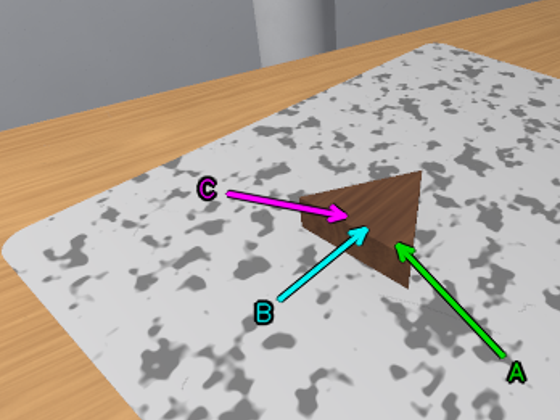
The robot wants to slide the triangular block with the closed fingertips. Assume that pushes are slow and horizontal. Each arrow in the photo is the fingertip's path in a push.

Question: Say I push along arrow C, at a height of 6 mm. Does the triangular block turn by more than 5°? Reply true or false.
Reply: true
